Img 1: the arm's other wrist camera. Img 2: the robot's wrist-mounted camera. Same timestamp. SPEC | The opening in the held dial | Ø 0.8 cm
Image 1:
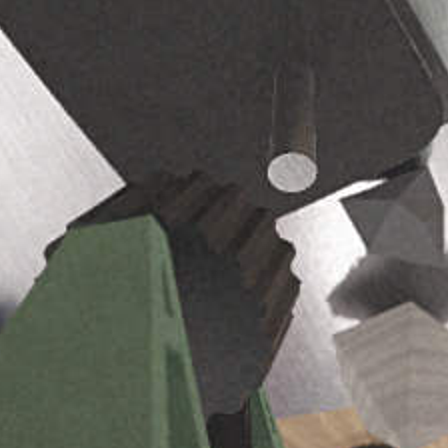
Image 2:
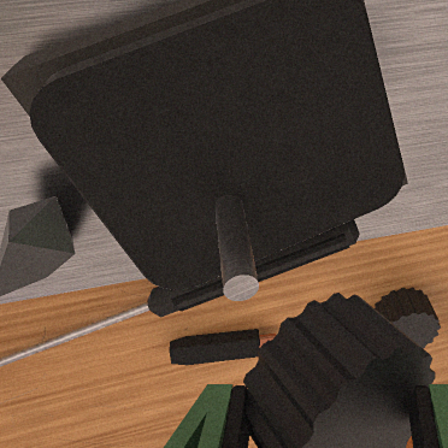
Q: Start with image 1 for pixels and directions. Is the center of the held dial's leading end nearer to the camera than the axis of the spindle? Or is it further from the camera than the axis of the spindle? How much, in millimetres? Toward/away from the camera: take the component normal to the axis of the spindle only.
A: nearer, 5.5 mm

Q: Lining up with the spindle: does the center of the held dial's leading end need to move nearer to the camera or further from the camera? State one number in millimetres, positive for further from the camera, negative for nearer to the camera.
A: 5.5

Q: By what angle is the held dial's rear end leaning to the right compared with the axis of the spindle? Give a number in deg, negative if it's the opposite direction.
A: -13

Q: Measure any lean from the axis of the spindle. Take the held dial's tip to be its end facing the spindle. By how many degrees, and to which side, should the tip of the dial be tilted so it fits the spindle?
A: 13° to the left

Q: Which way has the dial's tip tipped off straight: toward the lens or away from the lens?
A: Away from the lens, by 18°.

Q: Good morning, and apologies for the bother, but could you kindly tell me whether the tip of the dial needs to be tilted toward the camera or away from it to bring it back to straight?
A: Toward
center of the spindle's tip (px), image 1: x=292, y=172
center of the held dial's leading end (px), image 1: x=191, y=272
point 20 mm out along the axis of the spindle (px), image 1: x=289, y=262
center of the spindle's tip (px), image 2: x=241, y=288
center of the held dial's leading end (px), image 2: x=314, y=366
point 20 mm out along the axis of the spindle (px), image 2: x=253, y=367
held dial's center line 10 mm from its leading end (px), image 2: x=354, y=411
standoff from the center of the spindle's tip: 29.1 mm
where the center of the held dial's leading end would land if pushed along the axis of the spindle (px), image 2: x=280, y=247
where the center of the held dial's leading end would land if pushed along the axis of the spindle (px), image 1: x=218, y=137

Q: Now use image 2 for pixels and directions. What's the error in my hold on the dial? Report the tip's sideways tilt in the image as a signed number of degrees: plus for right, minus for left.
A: -22°
